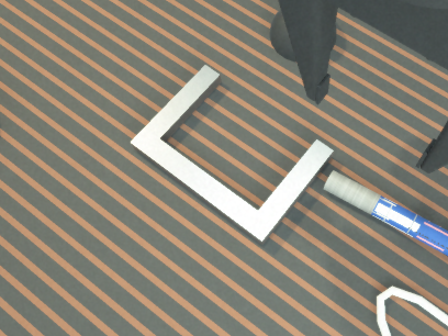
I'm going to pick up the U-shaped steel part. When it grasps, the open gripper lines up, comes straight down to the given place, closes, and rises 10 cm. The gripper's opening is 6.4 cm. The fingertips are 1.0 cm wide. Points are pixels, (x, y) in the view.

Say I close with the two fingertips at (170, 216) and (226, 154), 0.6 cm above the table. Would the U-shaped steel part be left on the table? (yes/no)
no
